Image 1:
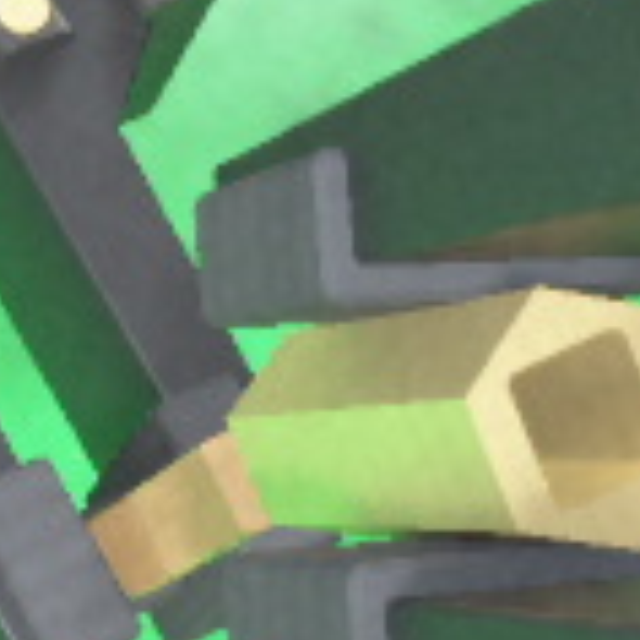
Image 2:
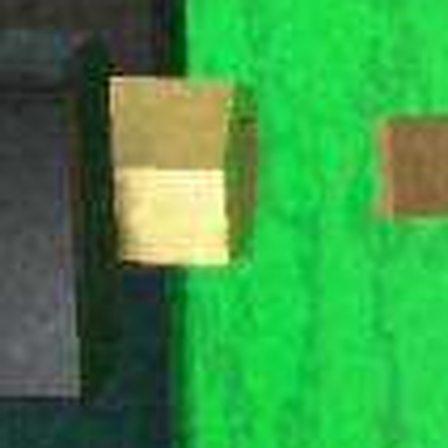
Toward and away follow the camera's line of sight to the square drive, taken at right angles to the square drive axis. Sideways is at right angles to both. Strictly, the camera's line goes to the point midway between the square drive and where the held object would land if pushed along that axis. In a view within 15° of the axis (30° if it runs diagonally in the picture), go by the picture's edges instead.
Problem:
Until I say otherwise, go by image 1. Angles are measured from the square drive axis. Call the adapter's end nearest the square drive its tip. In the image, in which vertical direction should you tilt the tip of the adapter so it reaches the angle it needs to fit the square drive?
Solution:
Down
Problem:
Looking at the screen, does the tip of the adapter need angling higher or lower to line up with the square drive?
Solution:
Lower
